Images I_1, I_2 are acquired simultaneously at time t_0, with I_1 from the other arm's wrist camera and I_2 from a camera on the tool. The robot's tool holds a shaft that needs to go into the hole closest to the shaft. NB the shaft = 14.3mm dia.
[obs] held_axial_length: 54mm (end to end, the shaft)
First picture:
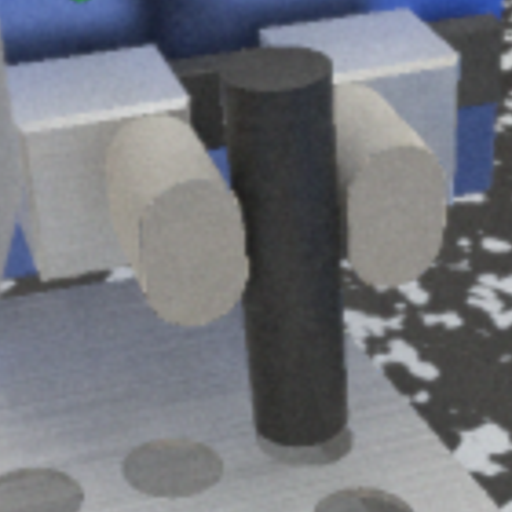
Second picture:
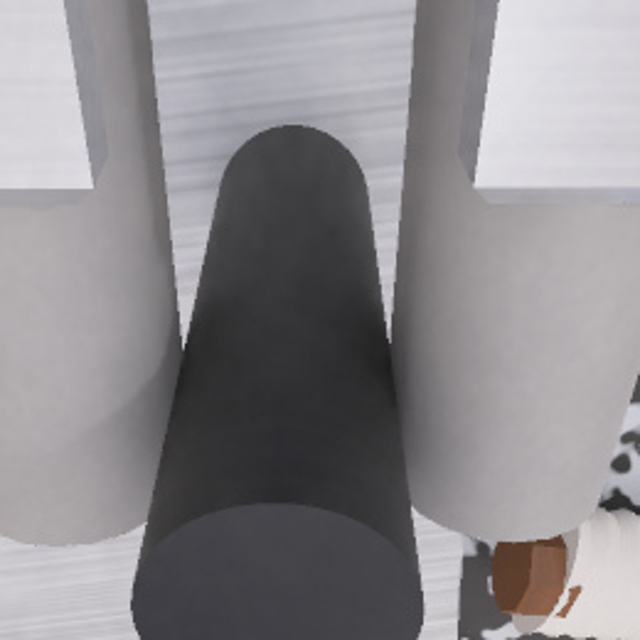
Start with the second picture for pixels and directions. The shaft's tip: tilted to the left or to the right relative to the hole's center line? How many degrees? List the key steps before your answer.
Tip at (293, 207)
50 mm back along its center line: (280, 557)
If it were straight, that would be at (372, 554)
The difference has a component of 89.7 px to the left
At about 18.92 px/mm, that's 89.7 / 18.92 = 4.7 mm
Its back end leans asin(4.7 / 50) = 5° that way, so its tip points to the right
So: 5 deg right

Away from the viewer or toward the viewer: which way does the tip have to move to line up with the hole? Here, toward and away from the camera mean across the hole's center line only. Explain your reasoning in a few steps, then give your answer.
The second picture: tip at (293, 207), hole at (292, 221)
The first picture: tip at (300, 417), hole at (305, 438)
Let g be the gap along the axis, d the offset away from the second picture's camera, and s the offset to the right in the second picture
s ≈ 0.4 mm
In the second picture it looks -1.2 mm out along the axis: 0.36 g + 0.93 d - 0.01 s = -1.2
In the first picture it looks 3.0 mm out along the axis: 0.82 g - 0.49 d + 0.31 s = 3.0
Solving: g = 2.2 mm, d = -2.1 mm
So: Away
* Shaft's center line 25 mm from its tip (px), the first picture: (290, 272)
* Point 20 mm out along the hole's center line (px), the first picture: (310, 322)
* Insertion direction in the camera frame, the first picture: [-0.05, 0.80, 0.60]
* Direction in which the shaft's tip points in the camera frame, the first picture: [0.05, 0.78, 0.62]
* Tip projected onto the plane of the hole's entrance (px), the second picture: (291, 198)
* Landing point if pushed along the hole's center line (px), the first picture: (300, 430)

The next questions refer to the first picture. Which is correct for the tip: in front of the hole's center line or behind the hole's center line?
Behind

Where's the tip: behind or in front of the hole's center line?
Behind
